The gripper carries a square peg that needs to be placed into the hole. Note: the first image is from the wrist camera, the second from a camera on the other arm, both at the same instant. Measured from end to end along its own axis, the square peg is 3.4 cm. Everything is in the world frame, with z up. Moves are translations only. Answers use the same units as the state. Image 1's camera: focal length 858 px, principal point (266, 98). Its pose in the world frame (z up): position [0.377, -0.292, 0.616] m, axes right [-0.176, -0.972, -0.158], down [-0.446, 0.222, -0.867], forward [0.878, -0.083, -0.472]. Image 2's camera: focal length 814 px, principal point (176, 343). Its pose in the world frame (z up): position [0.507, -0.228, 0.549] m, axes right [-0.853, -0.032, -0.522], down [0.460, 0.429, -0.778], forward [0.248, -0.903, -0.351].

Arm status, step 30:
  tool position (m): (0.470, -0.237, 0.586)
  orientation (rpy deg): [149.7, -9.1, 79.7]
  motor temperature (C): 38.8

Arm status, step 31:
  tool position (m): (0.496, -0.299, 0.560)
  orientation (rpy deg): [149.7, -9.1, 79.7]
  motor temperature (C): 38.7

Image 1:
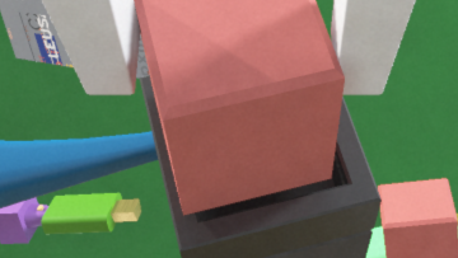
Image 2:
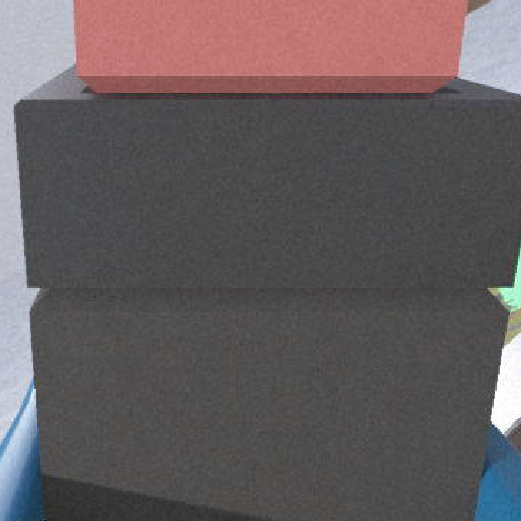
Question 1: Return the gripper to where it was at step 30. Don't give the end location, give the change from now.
(-0.026, 0.062, 0.026)
